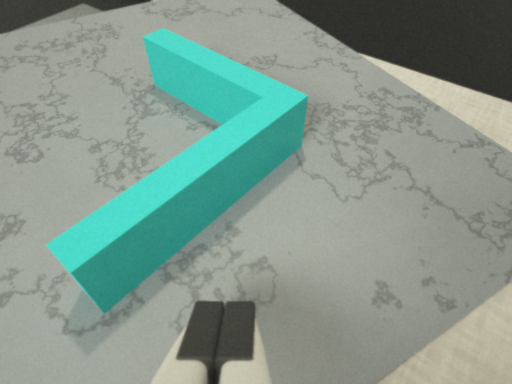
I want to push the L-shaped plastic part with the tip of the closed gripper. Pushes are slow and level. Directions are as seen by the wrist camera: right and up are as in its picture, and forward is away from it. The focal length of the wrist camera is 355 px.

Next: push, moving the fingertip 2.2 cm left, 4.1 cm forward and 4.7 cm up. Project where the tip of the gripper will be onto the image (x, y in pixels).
[182, 176]

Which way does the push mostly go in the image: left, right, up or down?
up

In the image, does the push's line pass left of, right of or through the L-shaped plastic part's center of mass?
Left of it

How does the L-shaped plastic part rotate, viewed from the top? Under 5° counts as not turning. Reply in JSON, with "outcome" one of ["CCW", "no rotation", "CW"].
{"outcome": "CW"}

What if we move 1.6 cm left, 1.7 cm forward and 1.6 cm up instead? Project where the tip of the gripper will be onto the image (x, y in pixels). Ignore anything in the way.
[184, 260]

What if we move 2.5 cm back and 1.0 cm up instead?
[216, 317]

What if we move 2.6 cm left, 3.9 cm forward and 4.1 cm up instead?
[171, 190]

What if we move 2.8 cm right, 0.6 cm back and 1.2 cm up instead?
[319, 288]
